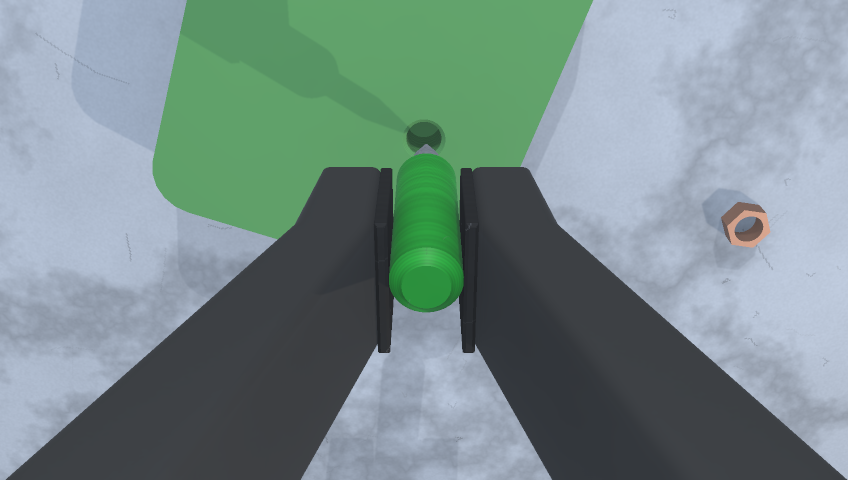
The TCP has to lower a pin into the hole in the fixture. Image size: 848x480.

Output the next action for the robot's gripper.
It's lined up and straight, so slide it straight in.
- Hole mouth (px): (423, 139)
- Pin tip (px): (426, 145)
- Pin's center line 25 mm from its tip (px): (426, 194)
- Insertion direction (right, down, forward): [-0.01, -0.47, 0.88]
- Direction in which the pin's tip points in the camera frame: [0.00, -0.47, 0.88]
